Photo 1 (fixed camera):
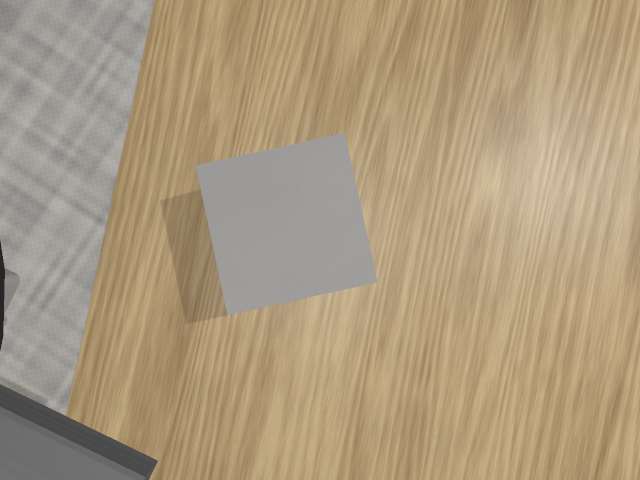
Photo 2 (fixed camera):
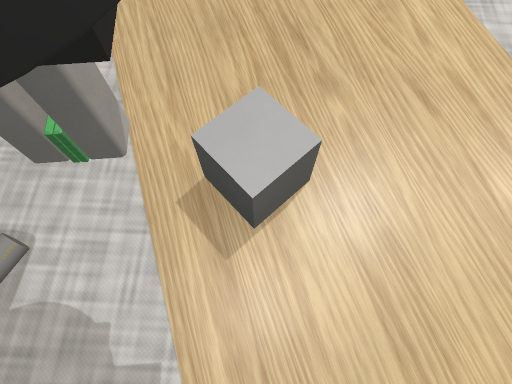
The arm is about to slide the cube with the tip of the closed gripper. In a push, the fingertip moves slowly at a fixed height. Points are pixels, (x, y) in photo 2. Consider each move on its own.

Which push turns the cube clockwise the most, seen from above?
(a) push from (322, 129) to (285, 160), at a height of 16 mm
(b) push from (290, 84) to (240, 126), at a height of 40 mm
(a)
